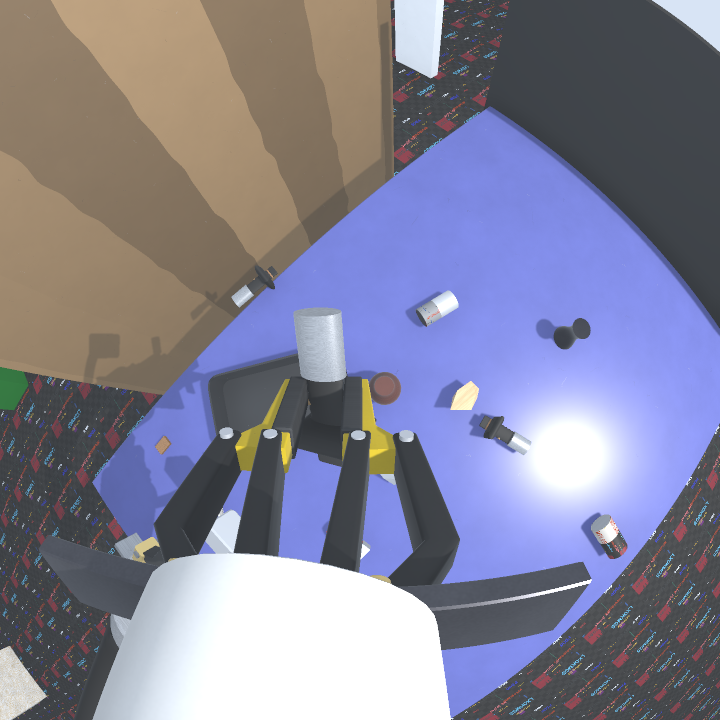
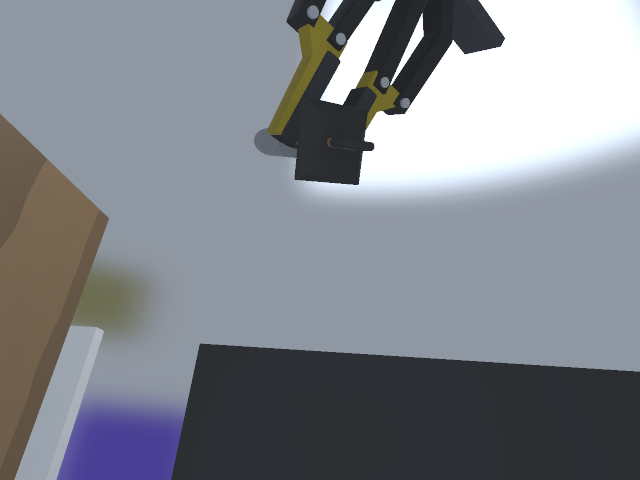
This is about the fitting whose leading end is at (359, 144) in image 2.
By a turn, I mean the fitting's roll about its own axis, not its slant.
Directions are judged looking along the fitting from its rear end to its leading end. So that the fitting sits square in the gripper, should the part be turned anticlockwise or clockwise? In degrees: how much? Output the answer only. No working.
anticlockwise, 26°
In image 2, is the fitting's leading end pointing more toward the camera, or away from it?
toward
